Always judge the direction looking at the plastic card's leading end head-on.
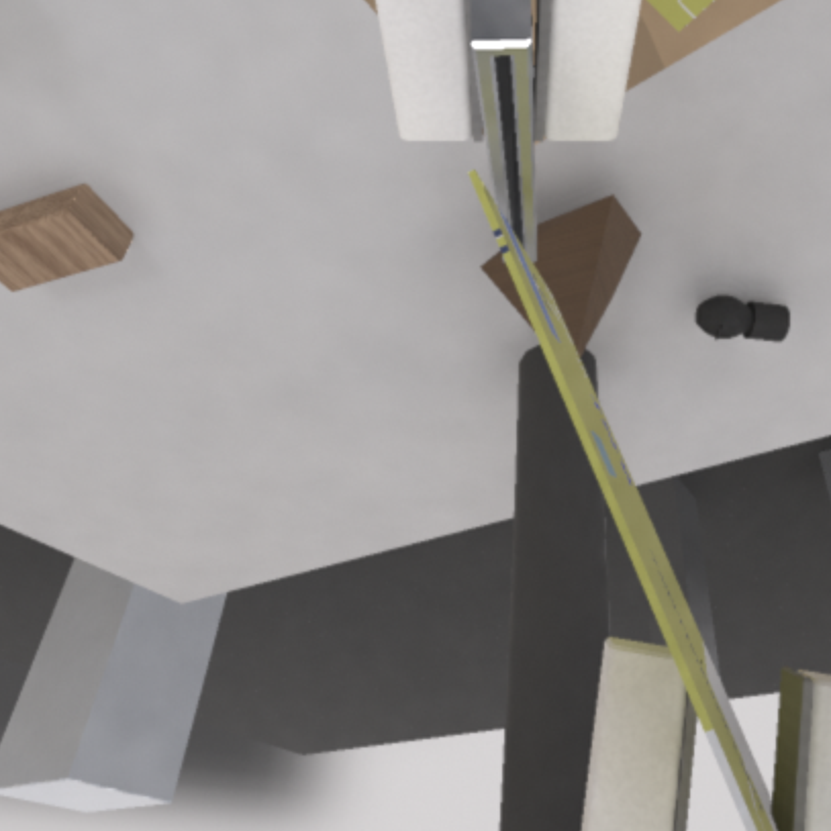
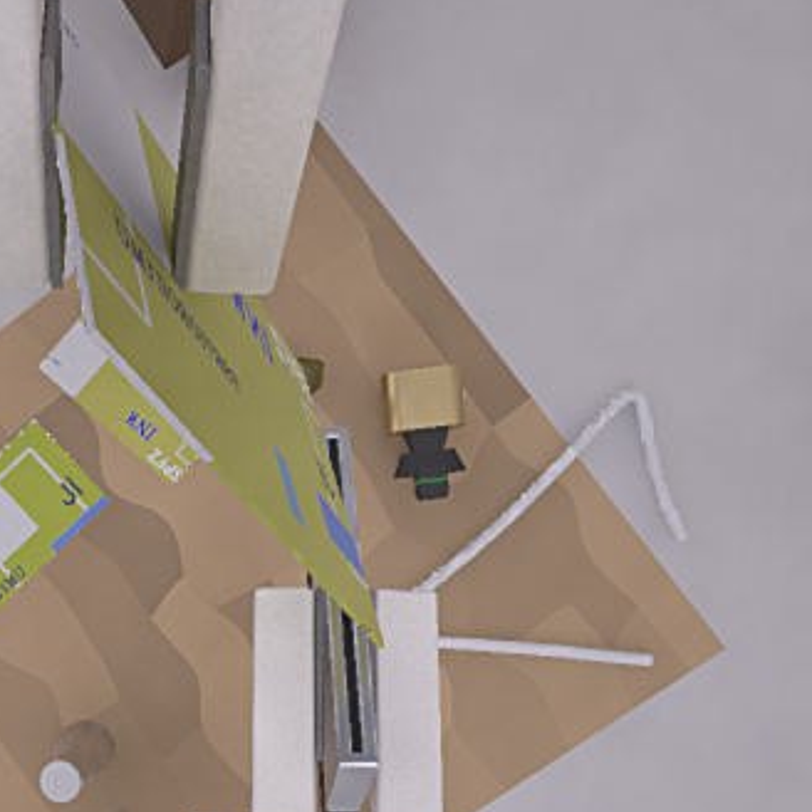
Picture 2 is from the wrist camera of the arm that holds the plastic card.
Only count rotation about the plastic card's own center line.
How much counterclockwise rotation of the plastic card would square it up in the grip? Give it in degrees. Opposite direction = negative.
+11.1
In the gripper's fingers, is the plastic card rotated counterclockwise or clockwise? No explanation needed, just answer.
Clockwise
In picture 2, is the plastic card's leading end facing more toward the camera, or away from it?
Away
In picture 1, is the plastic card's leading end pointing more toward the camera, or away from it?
Away
